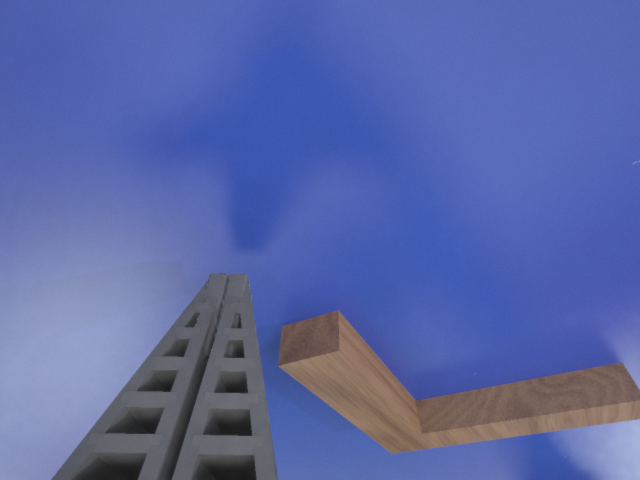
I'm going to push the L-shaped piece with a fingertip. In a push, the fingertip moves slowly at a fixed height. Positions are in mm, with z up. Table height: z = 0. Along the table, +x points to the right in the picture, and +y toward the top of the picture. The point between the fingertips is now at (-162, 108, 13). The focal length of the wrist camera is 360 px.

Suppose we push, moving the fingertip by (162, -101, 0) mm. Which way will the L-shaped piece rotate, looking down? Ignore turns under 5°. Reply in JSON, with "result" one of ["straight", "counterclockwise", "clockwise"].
{"result": "clockwise"}

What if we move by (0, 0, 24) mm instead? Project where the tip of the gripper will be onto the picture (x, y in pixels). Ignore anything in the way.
(217, 359)

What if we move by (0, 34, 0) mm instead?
(211, 211)

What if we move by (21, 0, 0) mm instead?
(296, 291)
